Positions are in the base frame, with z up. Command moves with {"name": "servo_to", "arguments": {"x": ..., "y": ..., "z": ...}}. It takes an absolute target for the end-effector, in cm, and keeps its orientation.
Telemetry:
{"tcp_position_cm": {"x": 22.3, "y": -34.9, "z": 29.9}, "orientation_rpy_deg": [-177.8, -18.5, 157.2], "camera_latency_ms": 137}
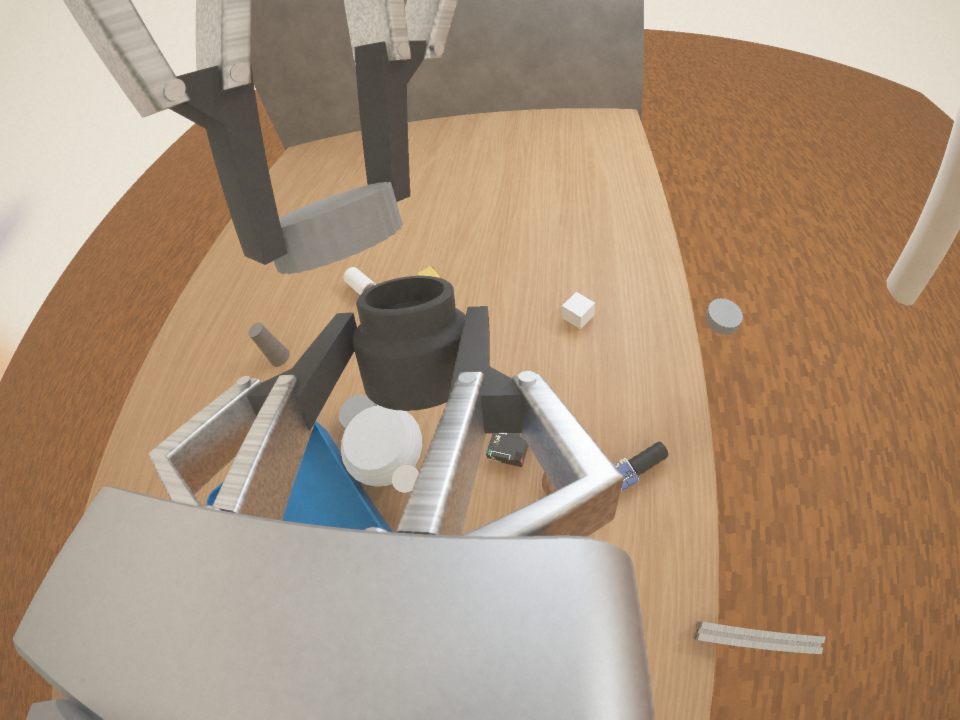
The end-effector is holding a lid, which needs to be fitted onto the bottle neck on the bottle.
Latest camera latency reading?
137 ms
